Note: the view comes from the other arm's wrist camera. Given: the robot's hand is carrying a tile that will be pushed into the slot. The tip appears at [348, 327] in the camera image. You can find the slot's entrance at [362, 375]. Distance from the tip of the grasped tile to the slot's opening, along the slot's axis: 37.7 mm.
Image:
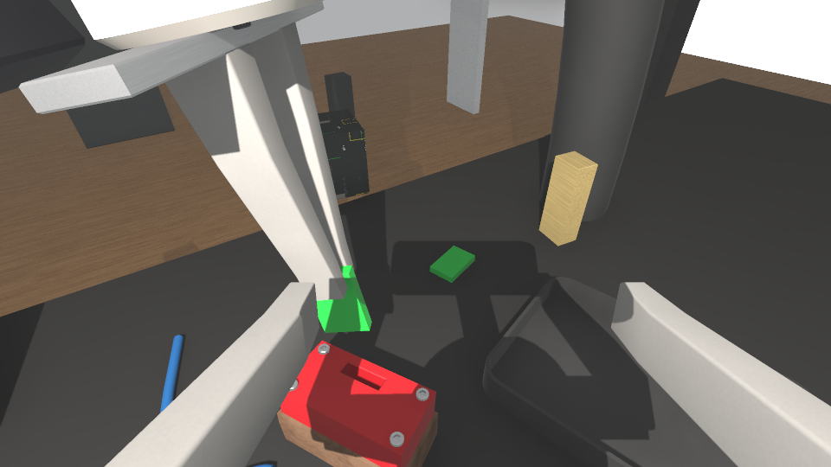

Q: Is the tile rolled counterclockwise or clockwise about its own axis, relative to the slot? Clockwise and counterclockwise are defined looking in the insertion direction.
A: Counterclockwise
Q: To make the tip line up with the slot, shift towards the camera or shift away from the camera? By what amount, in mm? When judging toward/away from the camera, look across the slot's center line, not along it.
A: 0 mm
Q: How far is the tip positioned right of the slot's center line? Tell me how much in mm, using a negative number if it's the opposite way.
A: -6
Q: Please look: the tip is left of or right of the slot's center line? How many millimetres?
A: Left, 6 mm
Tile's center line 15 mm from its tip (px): [339, 306]
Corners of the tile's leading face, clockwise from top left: [328, 324], [371, 321], [369, 330], [325, 333]
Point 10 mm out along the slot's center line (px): [361, 363]
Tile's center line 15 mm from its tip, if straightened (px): [347, 305]
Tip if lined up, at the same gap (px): [360, 326]
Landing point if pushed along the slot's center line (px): [352, 376]
